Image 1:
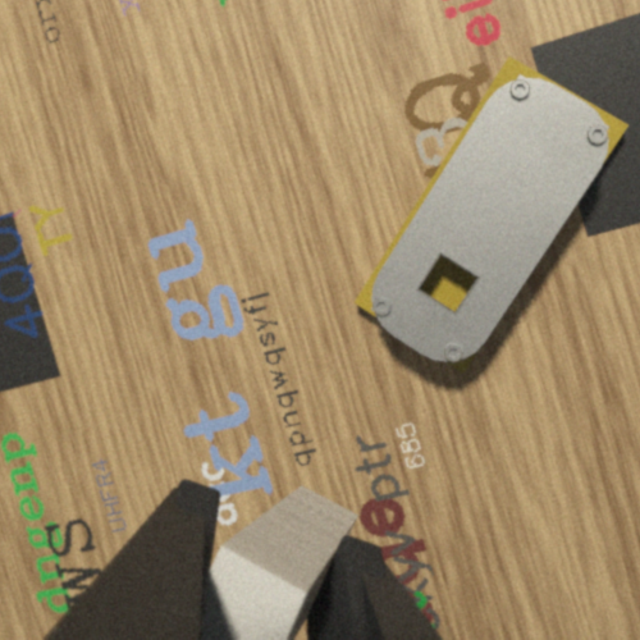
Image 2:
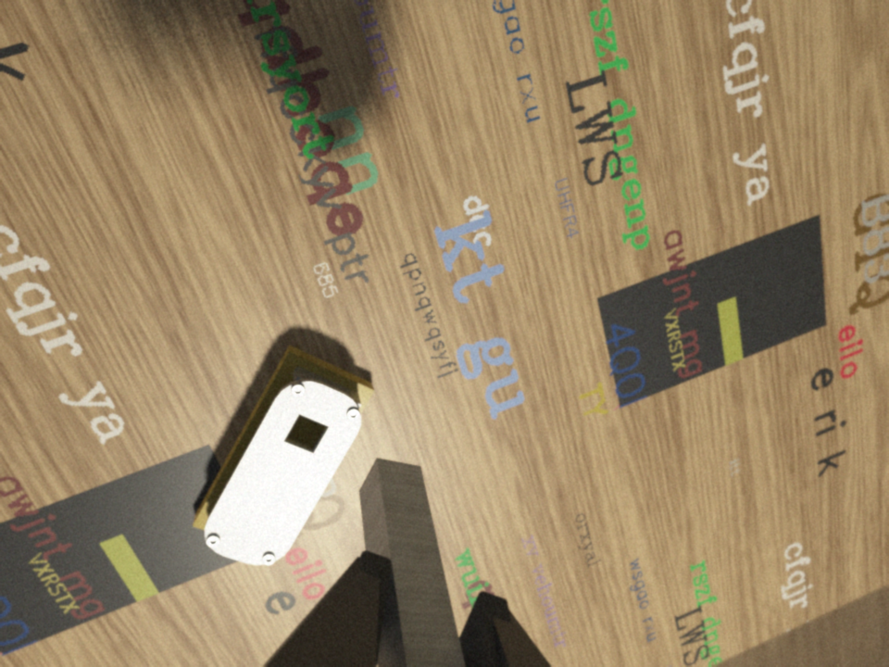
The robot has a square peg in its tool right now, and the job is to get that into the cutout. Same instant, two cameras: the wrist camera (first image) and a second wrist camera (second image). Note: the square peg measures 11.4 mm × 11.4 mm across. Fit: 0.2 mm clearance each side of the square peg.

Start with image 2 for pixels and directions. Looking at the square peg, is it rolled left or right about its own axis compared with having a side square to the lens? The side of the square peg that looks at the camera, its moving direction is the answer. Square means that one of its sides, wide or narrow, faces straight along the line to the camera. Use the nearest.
Right
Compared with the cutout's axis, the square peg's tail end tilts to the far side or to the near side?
Far side
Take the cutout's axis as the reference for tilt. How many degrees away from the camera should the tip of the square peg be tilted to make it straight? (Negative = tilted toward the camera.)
16°
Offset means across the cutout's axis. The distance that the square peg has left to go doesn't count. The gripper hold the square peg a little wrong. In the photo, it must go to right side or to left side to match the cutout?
Left side
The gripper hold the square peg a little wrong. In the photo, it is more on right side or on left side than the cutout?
Right side
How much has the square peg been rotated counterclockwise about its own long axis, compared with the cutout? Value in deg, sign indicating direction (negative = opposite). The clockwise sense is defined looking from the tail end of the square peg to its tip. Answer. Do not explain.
9
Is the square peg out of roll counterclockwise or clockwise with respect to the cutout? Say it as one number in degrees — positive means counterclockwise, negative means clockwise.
9
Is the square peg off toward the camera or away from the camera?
toward the camera
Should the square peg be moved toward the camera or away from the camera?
away from the camera
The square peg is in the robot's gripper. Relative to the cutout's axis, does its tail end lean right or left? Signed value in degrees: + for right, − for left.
-3
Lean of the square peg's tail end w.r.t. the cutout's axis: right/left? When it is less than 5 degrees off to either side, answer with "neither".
neither
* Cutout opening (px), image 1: [447, 284]
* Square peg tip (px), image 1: [316, 530]
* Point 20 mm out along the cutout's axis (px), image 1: [444, 298]
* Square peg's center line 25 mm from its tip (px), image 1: [291, 559]
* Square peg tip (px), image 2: [389, 478]
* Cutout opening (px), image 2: [306, 434]
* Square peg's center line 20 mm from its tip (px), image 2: [401, 548]
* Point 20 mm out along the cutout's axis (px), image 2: [307, 460]
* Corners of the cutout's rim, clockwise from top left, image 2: [299, 415], [327, 427], [313, 452], [284, 441]
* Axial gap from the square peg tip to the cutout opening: 86.1 mm
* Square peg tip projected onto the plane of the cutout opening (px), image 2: [355, 355]
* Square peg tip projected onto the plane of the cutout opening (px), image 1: [374, 388]
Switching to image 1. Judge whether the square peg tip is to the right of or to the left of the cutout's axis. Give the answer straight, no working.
Left
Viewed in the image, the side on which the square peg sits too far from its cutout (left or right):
Left
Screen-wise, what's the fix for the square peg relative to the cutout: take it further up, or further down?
Take it further up on the screen.
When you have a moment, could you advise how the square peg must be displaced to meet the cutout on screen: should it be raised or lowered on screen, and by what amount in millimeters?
Raised, 30.2 mm
